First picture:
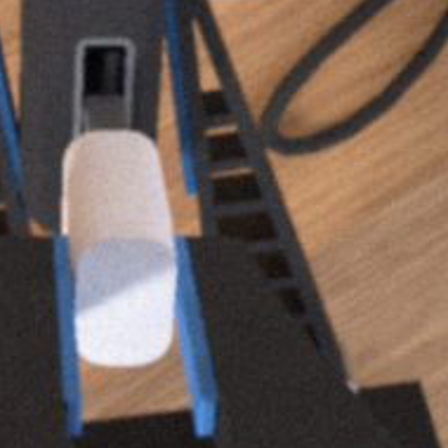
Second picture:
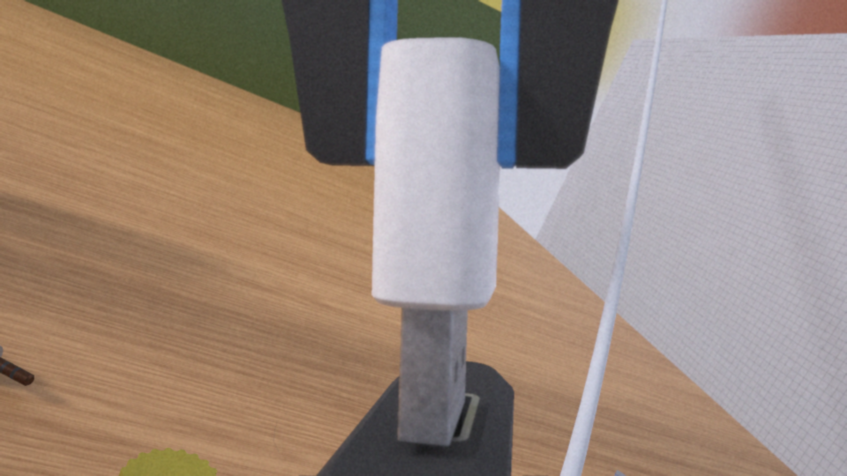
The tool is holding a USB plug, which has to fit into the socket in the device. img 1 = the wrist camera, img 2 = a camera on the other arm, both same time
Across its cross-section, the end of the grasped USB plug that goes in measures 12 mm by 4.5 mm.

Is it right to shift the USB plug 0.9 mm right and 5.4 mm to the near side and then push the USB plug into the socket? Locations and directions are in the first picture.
Yes. It's already straight, so go ahead.
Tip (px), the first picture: (101, 140)
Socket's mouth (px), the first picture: (103, 94)
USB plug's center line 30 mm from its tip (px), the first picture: (121, 282)
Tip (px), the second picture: (434, 420)
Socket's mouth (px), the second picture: (442, 413)
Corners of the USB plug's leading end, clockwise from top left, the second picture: (422, 398), (464, 402), (448, 448), (396, 443)
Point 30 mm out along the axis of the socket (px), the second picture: (451, 124)
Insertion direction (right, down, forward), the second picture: [-0.03, 1.00, 0.05]
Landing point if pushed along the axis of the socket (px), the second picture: (433, 433)
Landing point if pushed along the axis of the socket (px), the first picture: (101, 136)
